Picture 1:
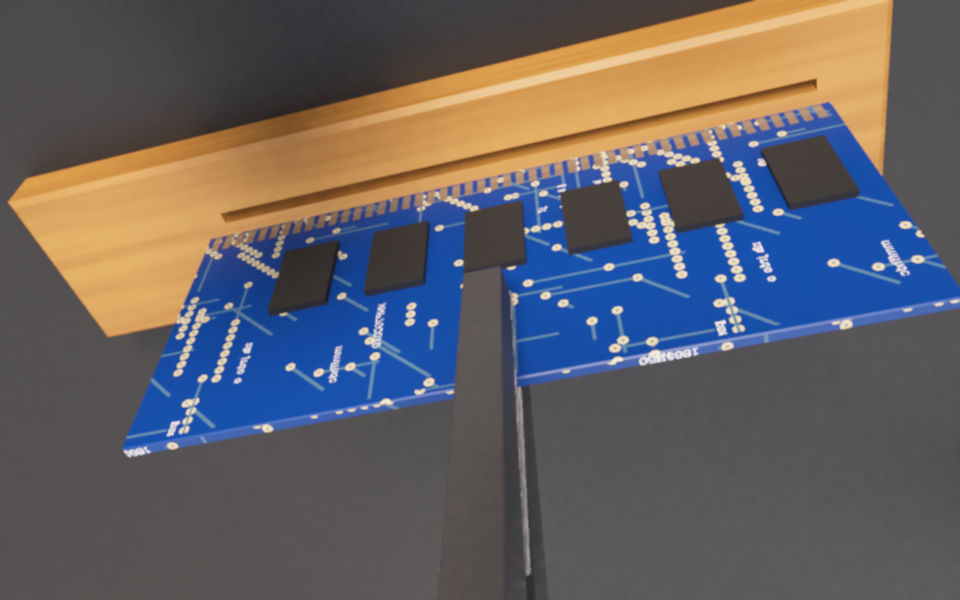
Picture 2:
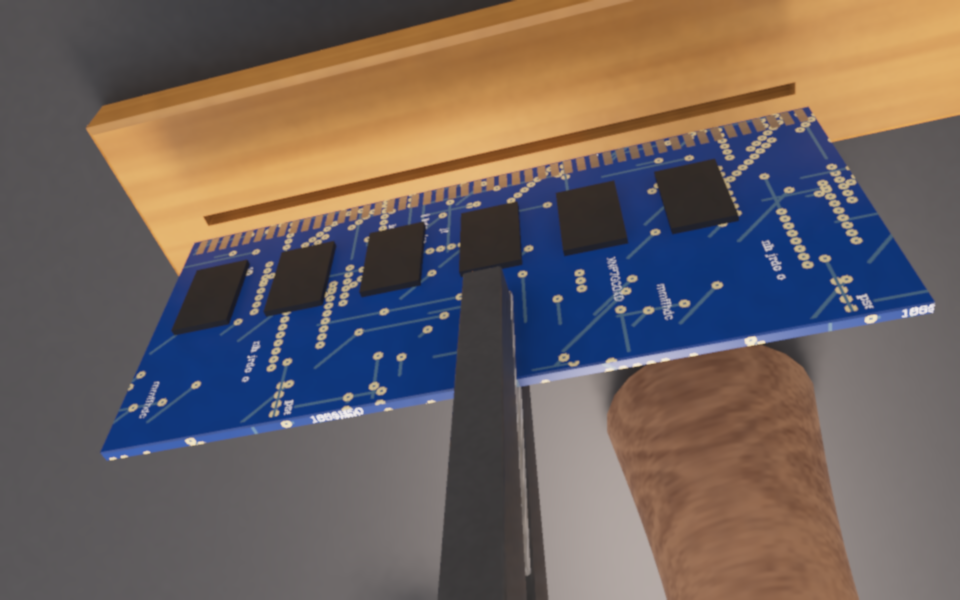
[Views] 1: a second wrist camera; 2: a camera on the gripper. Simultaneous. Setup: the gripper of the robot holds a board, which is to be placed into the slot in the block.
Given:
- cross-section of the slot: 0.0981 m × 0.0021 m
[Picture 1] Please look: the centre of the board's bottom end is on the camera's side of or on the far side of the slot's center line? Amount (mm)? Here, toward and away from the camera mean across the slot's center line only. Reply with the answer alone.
0.1 mm to the camera's side
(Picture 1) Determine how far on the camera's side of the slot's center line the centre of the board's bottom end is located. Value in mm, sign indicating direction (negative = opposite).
0.1
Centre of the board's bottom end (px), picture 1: (502, 178)
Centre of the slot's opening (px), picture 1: (502, 155)
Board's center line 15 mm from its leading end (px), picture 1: (504, 234)
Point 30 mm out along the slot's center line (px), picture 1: (506, 269)
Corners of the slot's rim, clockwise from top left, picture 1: (231, 210), (802, 81), (802, 93), (237, 220)
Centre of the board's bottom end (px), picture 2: (483, 182)
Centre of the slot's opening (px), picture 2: (483, 158)
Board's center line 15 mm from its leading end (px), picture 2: (484, 238)
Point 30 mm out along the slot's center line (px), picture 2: (483, 273)
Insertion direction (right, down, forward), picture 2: [0.00, -0.64, 0.77]
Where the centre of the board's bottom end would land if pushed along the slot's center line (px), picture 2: (483, 159)
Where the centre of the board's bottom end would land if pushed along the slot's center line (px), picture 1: (501, 154)
